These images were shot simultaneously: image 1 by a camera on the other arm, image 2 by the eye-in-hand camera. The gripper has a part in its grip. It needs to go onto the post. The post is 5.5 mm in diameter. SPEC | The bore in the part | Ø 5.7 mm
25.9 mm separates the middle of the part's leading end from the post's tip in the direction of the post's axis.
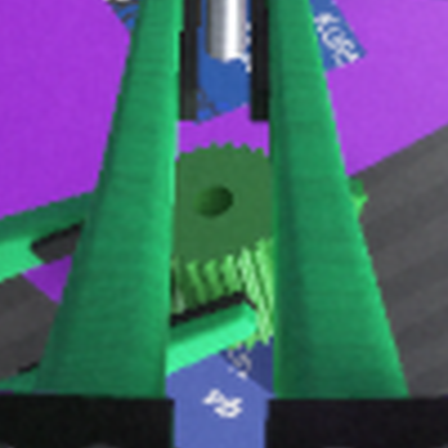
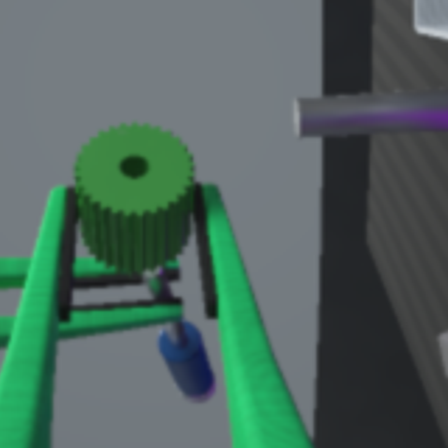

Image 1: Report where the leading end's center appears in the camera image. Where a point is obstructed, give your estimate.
(213, 201)
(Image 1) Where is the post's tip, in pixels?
(224, 50)
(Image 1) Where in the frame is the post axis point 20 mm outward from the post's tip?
(222, 170)
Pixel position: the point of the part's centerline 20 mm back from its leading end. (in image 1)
(240, 286)
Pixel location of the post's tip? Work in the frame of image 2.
(151, 267)
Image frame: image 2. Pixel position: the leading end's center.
(136, 228)
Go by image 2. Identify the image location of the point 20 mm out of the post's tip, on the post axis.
(138, 234)
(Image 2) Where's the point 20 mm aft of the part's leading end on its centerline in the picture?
(134, 167)
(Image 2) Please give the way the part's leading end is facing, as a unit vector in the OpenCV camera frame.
[0.00, 0.70, 0.71]
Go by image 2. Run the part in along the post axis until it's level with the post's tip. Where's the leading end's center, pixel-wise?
(152, 272)
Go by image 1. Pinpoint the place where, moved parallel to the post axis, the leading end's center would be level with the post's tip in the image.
(214, 48)
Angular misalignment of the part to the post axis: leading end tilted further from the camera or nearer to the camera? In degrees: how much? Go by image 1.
nearer, 8°
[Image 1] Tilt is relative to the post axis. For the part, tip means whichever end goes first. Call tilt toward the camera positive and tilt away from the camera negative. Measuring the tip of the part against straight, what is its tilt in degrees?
+8°
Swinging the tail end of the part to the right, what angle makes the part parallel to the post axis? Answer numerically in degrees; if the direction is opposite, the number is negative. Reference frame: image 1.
-12
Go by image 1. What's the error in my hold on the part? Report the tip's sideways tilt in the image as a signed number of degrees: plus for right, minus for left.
-12°
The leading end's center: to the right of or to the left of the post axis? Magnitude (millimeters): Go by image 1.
left, 1.2 mm
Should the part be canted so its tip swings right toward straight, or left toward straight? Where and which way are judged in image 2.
Right
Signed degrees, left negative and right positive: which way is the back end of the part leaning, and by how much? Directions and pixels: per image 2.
+11°
